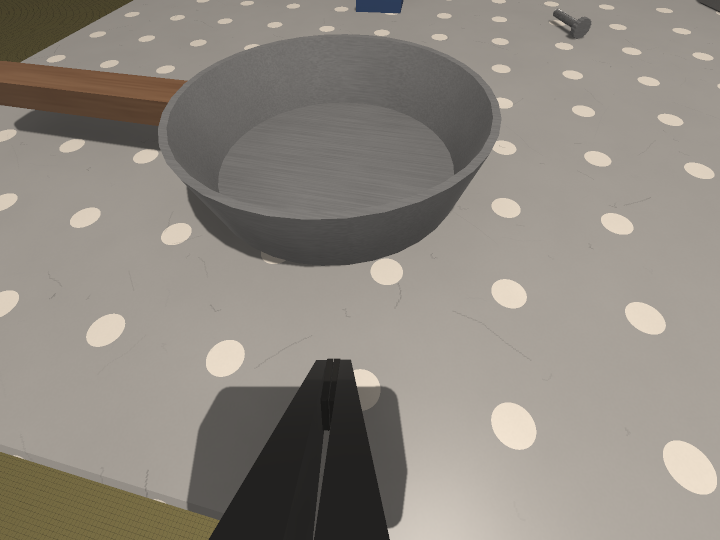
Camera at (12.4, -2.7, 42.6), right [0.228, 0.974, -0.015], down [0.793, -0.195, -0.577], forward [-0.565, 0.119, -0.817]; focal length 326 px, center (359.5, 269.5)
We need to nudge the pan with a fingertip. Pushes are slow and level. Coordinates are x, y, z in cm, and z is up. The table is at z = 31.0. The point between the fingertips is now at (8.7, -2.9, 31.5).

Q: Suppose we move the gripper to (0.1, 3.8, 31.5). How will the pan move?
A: It slides, and turns counterclockwise by about 30° (seen from above).

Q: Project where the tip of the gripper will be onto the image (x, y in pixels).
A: (430, 180)

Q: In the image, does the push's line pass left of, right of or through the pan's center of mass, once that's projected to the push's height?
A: Right of it
